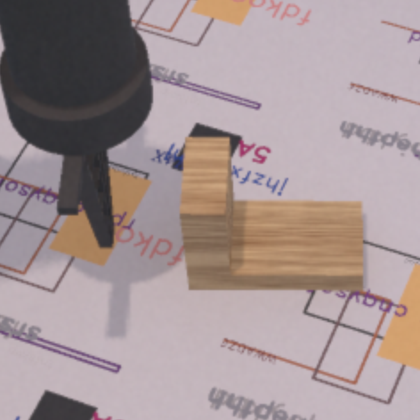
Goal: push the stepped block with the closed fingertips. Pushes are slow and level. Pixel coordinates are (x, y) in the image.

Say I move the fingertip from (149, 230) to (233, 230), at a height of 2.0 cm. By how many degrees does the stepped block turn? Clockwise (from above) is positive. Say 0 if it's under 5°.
0
